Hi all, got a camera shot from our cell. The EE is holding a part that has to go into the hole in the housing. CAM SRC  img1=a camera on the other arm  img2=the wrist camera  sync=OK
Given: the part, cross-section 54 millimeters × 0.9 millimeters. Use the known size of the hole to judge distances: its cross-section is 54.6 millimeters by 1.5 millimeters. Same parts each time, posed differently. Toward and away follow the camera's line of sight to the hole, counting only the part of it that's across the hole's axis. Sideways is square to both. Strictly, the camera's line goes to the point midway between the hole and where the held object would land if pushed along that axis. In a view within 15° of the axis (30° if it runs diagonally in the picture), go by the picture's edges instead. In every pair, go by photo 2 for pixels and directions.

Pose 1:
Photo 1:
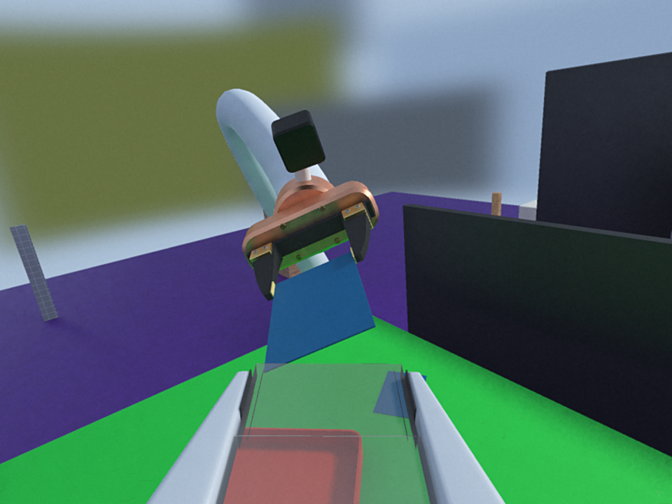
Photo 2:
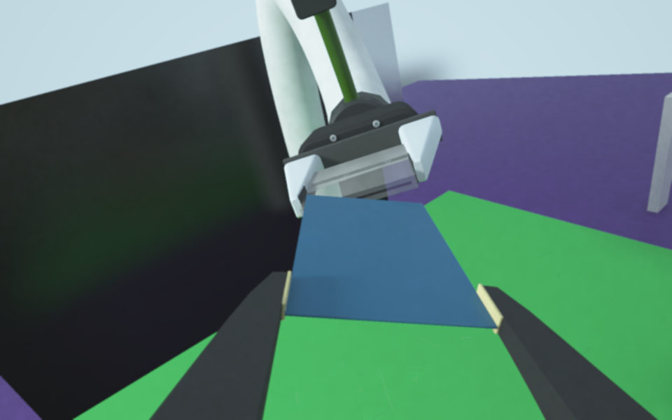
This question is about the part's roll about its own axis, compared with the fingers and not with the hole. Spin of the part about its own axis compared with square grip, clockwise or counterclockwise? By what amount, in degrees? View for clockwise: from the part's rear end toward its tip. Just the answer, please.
0°

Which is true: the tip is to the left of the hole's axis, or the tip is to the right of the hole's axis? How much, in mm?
Right, 3.5 mm

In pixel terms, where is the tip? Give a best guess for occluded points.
(364, 199)

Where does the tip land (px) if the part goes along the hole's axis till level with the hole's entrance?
(364, 192)

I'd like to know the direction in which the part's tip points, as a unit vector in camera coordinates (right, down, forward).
[-0.01, -0.38, 0.92]

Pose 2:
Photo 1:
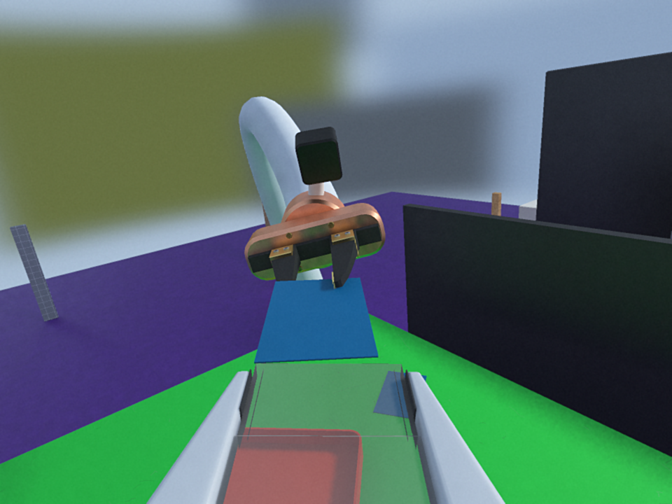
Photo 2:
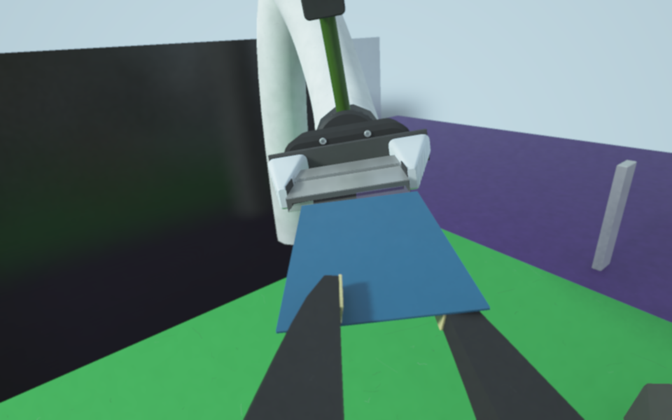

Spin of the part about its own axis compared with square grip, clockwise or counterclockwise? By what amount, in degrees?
Counterclockwise, 12°

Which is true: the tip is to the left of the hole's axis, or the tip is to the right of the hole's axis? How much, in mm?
Right, 5.4 mm

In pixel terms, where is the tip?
(359, 199)

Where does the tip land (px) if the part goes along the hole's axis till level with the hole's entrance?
(358, 195)

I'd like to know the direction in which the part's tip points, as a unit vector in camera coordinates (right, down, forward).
[-0.01, -0.38, 0.92]

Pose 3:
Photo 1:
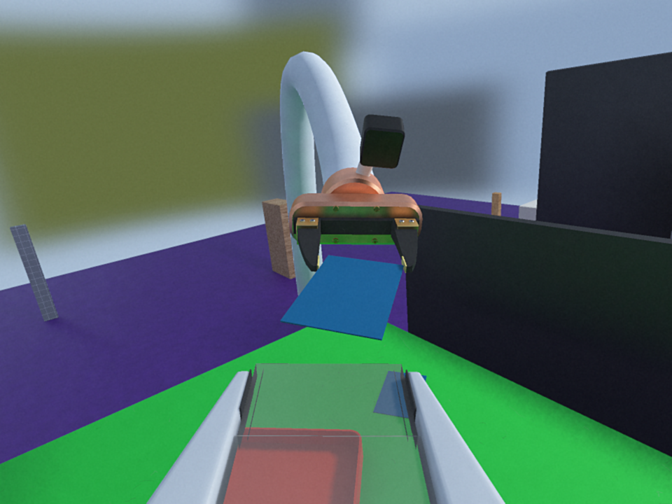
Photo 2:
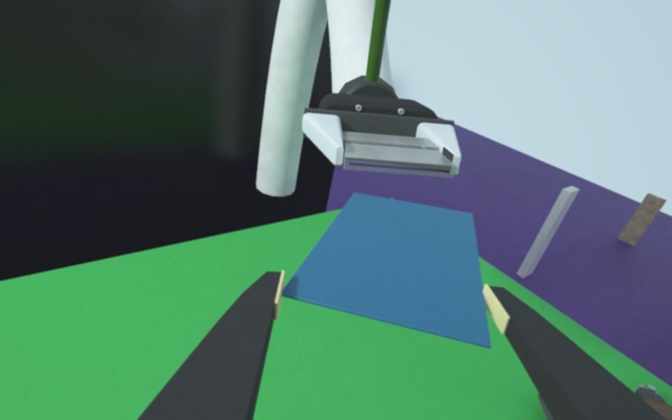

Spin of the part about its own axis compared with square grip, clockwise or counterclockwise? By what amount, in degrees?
0°

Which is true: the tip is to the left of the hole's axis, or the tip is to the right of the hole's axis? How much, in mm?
Left, 3.8 mm

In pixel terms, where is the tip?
(411, 203)

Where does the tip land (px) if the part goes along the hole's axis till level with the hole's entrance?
(398, 179)

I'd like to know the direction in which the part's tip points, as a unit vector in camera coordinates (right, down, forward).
[0.28, -0.36, 0.89]

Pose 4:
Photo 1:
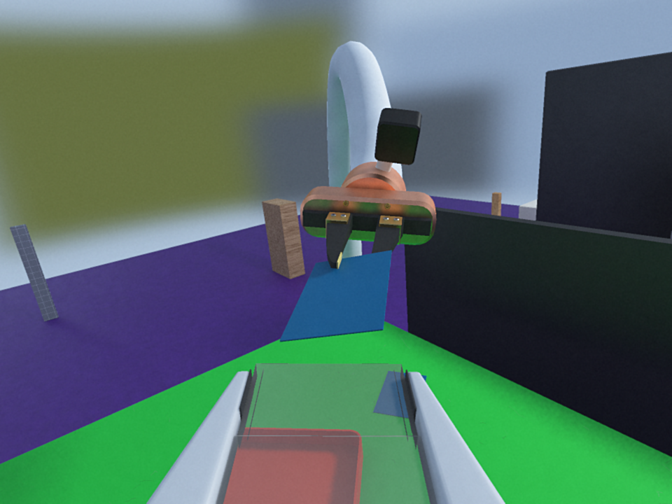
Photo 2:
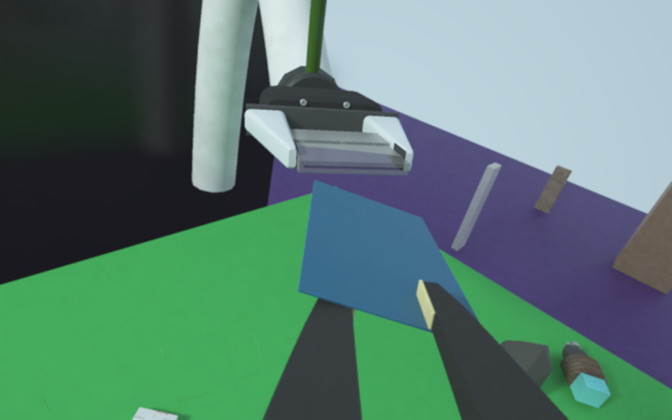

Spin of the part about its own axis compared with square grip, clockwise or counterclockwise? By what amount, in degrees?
Clockwise, 16°

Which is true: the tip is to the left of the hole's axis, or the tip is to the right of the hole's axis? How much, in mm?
Left, 0.5 mm

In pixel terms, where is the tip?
(369, 199)

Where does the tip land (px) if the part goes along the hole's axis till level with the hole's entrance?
(354, 178)

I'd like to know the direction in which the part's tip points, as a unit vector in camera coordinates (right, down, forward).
[-0.01, -0.38, 0.92]

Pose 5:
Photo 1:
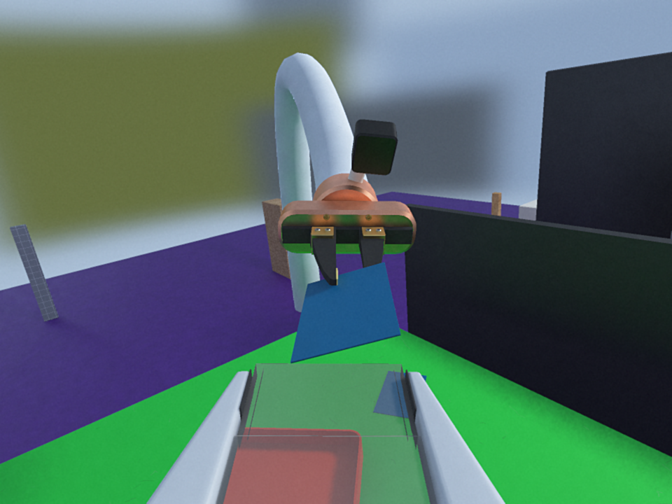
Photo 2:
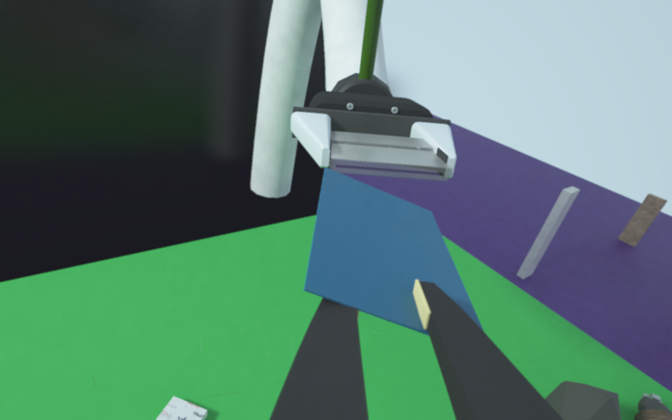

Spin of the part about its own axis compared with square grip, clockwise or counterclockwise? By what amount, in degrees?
Clockwise, 19°

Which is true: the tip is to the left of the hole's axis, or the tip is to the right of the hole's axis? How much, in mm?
Left, 8.5 mm

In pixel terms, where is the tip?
(379, 190)

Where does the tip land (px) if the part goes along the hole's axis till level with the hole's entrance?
(374, 178)

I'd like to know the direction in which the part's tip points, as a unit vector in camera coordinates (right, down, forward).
[0.03, -0.44, 0.90]

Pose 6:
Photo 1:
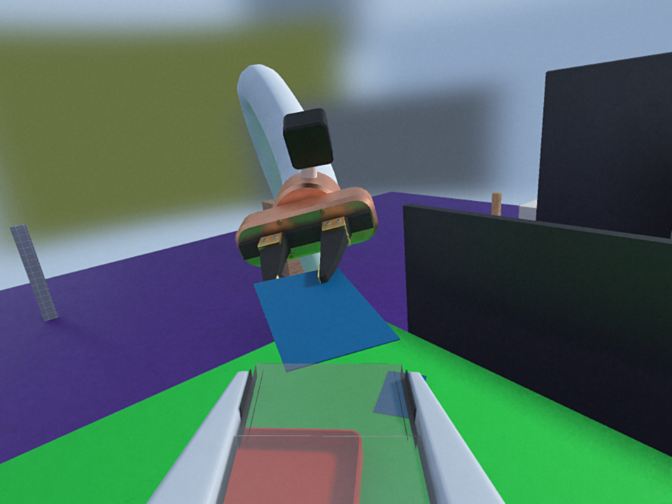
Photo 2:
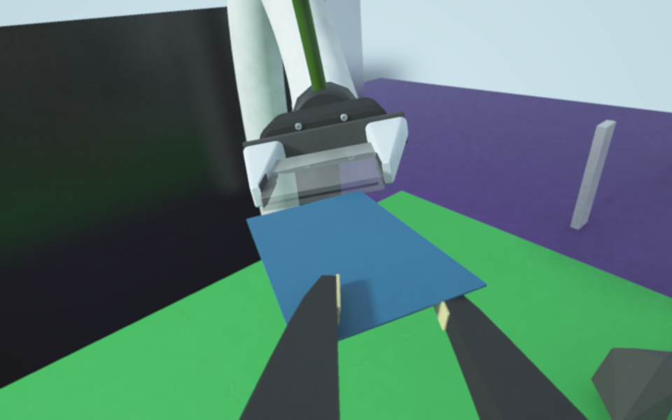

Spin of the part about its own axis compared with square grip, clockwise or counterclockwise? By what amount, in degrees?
Counterclockwise, 12°

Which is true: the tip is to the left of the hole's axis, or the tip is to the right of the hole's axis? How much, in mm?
Left, 6.9 mm

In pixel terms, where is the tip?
(305, 204)

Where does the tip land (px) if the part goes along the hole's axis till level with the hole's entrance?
(307, 197)

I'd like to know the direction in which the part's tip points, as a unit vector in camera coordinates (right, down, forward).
[-0.35, -0.34, 0.87]
